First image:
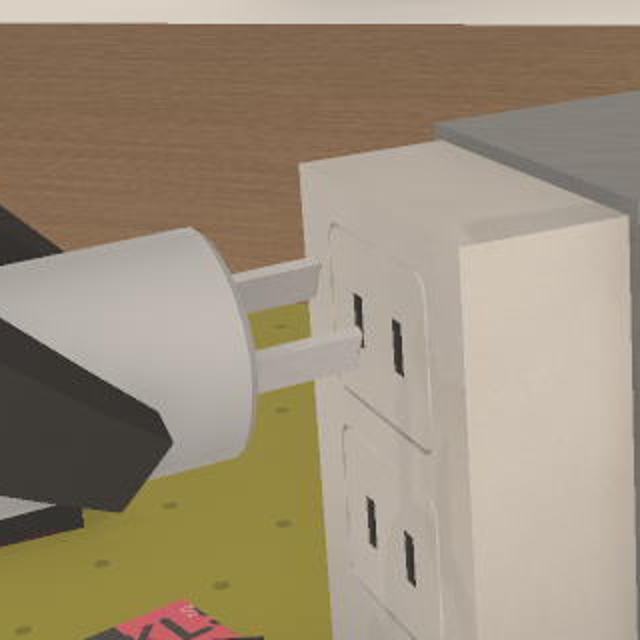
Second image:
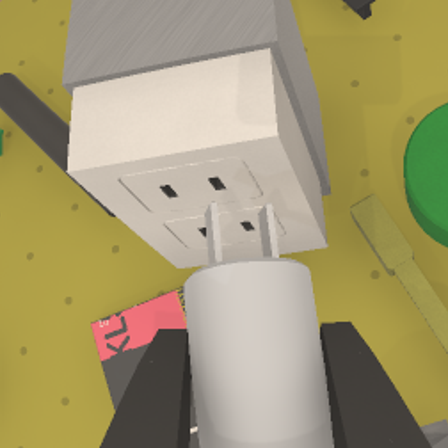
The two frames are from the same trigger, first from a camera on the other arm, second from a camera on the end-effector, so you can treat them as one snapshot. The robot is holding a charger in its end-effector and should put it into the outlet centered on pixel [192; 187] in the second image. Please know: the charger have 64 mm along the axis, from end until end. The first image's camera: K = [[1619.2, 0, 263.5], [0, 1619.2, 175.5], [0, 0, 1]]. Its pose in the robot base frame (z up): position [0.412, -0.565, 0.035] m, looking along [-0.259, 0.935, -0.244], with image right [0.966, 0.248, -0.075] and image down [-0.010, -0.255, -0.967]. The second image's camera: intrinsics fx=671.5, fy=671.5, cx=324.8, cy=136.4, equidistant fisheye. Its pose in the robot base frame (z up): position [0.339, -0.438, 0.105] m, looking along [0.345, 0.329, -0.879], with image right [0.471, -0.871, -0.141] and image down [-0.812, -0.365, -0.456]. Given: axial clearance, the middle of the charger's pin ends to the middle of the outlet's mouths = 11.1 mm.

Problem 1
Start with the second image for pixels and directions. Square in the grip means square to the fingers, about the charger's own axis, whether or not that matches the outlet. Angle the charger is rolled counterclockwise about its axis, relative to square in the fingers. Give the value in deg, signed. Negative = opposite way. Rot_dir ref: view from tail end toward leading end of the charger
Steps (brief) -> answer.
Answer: Across its leading end, its midline runs from (207, 206) to (267, 207)
Square in the fingers, that would run from (206, 210) to (269, 203)
So it's rolled about 16° clockwise
Answer: -16
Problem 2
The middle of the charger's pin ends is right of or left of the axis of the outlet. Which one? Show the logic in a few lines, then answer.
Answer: Leading end at (237, 207), outlet at (192, 187)
Gap along the axis ≈ 11.1 mm
Pushed straight in, it lands at (235, 163)
Its miss has a component of 43.4 px right
Scale that way ≈ 4.14 px/mm
Offset = 43.4 / 4.14 = 10.5 mm
Answer: right
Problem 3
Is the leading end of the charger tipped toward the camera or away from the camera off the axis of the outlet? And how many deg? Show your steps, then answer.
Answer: If it were straight, the charger would be seen about 67° from end-on
It's seen about 68° from end-on
Its tail end leans 68 - 67 = 1° away from the camera, so its leading end points toward the camera
Answer: toward, 1°
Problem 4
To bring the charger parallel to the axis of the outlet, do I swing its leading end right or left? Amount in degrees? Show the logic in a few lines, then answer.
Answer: Leading end at (237, 207)
50 mm back along its center line: (265, 430)
If it were straight, that would be at (256, 431)
The difference has a component of 9.0 px right
At about 4.91 px/mm, that's 9.0 / 4.91 = 1.8 mm
Its tail end leans asin(1.8 / 50) = 2° that way, so its leading end points left
Answer: right, 2°
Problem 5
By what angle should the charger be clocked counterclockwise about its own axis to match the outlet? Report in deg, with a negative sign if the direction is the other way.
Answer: +29
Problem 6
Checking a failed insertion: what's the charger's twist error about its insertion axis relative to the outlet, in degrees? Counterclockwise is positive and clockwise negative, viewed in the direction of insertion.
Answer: -29°
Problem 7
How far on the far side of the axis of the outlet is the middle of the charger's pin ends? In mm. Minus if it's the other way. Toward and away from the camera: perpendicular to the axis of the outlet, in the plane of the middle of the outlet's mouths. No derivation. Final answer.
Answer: -12.7
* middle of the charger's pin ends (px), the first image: (337, 311)
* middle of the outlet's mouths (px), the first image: (377, 333)
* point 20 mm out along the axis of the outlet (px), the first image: (240, 361)
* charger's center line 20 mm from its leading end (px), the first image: (188, 346)
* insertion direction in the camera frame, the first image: [0.93, -0.15, 0.33]
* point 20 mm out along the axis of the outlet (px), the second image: (195, 264)
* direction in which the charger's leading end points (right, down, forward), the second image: [-0.15, -0.88, 0.45]
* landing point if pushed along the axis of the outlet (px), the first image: (417, 295)
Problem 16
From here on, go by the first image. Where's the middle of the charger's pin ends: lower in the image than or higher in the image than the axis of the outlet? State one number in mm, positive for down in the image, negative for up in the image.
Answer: -3.9
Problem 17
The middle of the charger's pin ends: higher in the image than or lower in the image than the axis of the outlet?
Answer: higher
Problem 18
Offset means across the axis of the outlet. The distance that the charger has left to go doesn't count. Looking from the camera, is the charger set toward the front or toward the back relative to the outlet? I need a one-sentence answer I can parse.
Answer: It is set toward the front.
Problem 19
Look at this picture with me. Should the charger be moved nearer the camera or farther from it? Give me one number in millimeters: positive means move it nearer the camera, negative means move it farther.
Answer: -16.0 mm
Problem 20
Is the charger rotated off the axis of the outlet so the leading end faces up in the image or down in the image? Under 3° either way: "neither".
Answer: neither
